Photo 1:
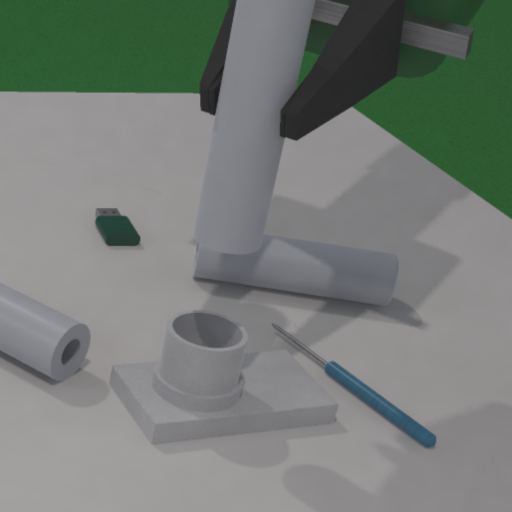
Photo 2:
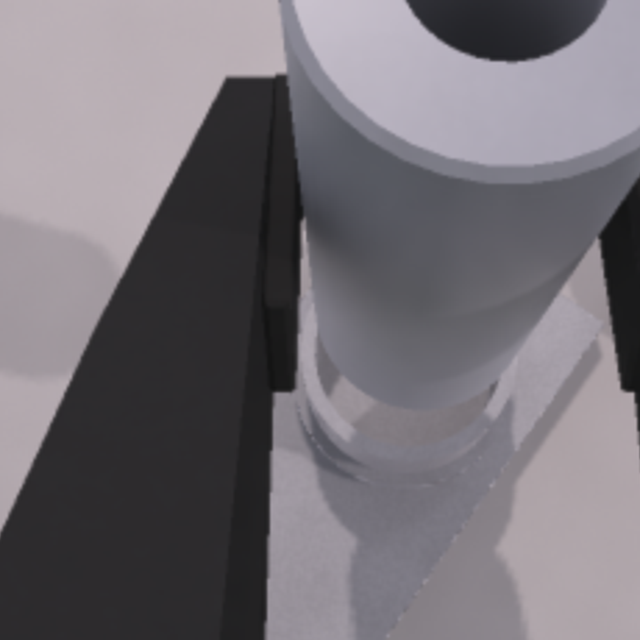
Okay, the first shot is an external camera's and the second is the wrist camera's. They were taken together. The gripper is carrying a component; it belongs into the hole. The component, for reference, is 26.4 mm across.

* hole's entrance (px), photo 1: [207, 329]
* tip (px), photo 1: [227, 239]
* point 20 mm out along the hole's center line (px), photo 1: [216, 285]
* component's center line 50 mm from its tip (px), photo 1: [252, 114]
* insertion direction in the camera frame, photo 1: [-0.11, 0.85, 0.51]
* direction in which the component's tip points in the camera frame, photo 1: [-0.10, 0.85, 0.51]
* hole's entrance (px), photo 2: [409, 351]
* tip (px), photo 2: [421, 302]
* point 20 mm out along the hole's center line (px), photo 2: [414, 326]
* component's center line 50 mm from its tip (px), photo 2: [448, 189]
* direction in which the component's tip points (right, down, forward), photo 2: [-0.01, 0.30, 0.96]
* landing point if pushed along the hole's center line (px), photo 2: [409, 356]
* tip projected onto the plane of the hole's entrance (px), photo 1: [208, 329]

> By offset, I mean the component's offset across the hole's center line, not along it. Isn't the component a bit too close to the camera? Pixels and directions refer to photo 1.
No

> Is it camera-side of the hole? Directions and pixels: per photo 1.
No.
